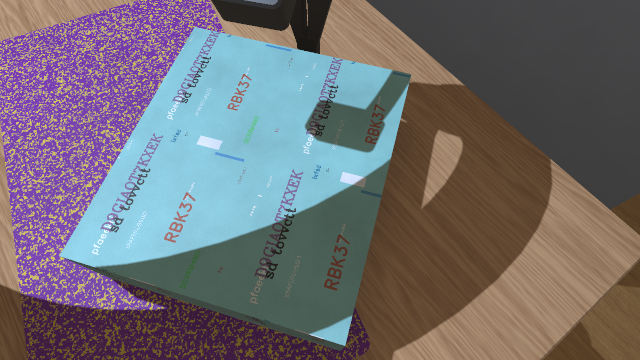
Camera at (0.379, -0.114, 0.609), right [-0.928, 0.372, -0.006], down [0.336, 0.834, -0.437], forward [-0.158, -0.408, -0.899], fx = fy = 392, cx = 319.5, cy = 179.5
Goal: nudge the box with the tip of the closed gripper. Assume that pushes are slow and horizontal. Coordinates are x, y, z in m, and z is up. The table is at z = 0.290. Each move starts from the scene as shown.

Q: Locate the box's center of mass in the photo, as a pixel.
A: (261, 175)

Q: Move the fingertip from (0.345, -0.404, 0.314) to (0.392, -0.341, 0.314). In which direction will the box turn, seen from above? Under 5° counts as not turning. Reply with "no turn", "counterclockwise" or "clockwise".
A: counterclockwise

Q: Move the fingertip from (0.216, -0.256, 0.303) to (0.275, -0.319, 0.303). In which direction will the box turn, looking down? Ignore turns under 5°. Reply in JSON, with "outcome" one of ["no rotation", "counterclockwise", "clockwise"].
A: {"outcome": "counterclockwise"}
